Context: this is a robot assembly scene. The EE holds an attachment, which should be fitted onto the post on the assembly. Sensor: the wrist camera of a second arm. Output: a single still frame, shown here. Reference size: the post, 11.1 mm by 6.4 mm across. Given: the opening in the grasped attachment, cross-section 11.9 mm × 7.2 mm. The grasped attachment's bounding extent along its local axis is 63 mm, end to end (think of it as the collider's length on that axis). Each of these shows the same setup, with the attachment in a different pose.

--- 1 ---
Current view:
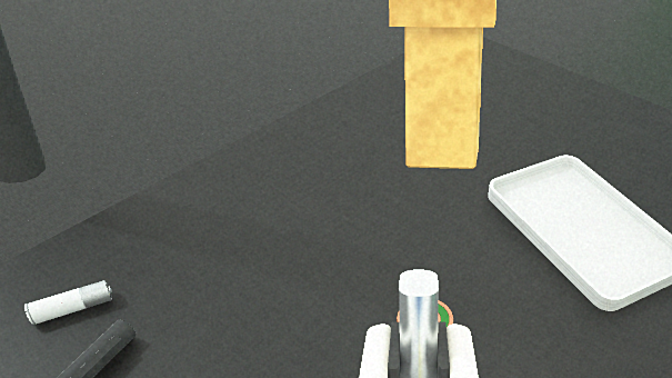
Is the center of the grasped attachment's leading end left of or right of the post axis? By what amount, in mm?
right, 4.1 mm

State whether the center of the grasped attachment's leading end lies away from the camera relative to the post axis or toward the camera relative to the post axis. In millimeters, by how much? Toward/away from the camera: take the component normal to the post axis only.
away, 13.2 mm

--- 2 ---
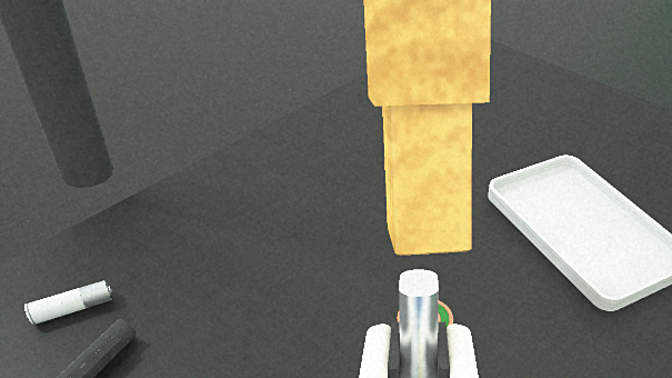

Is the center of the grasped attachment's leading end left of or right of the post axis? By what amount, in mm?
right, 1.3 mm

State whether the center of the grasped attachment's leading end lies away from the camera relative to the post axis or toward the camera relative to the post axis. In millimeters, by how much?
toward, 1.3 mm

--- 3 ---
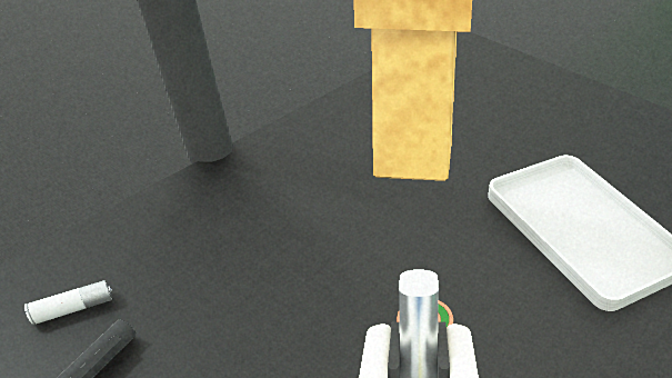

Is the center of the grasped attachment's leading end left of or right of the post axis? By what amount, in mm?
left, 0.7 mm

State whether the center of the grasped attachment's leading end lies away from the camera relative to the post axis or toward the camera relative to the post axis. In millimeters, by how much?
away, 5.5 mm

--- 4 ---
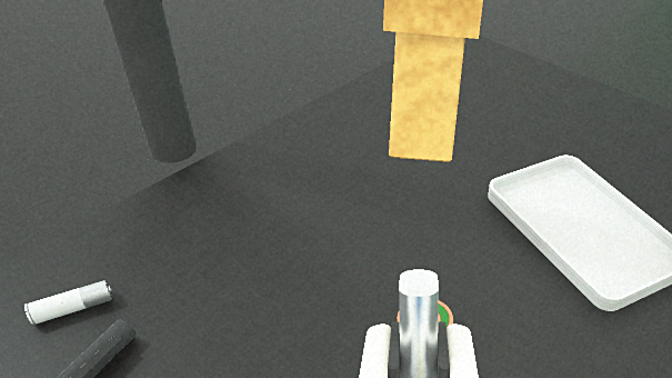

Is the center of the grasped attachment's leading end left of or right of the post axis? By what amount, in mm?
right, 0.3 mm

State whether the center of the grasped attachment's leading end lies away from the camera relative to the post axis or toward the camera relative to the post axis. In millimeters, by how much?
away, 24.5 mm
